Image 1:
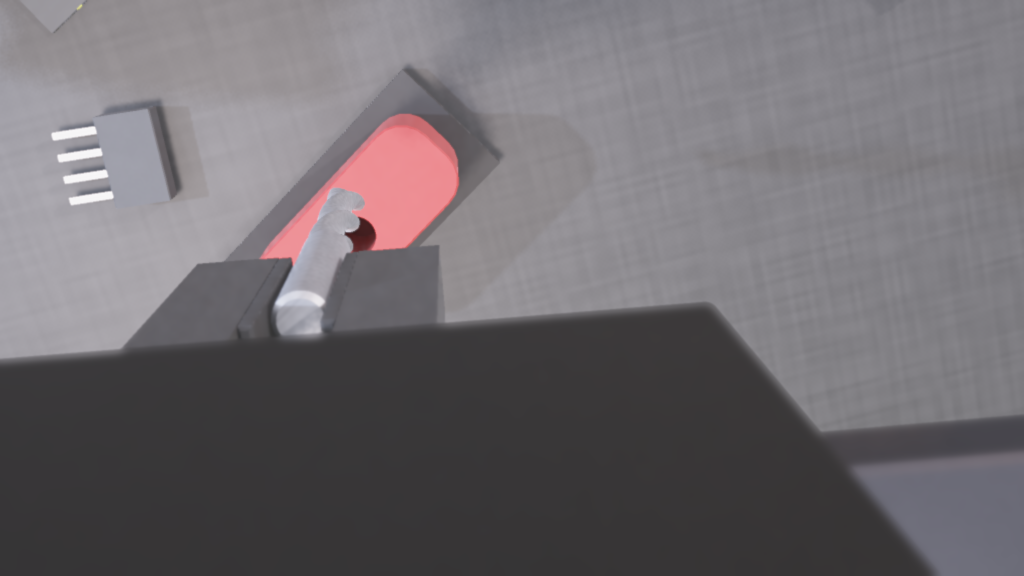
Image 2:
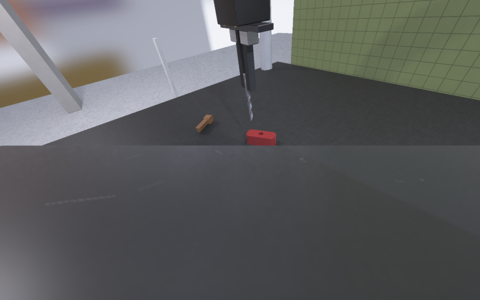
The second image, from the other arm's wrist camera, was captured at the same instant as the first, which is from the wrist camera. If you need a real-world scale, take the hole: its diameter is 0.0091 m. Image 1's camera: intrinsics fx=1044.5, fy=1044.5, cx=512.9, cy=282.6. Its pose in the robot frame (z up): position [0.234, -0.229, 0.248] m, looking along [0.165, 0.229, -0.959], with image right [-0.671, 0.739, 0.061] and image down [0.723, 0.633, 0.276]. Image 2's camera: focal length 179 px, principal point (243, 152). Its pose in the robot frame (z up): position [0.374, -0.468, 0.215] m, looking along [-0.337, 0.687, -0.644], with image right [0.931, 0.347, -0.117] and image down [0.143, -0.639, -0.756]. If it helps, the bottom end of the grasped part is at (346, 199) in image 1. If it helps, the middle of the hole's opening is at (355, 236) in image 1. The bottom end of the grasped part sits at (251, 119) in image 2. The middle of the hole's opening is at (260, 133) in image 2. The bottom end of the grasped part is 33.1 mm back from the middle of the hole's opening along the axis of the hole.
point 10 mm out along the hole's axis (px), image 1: (351, 247)
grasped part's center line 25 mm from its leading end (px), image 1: (336, 227)
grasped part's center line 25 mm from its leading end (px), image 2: (249, 106)
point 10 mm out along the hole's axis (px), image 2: (260, 129)
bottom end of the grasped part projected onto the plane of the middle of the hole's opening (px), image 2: (253, 135)
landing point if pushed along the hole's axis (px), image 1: (361, 168)
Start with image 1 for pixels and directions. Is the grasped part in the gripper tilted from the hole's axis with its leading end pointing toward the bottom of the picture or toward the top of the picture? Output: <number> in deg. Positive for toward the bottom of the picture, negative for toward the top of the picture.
0.9
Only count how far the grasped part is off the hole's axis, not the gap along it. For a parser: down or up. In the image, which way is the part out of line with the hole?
up
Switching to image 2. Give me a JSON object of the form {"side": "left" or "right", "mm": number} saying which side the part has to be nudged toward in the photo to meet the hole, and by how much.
{"side": "right", "mm": 15}
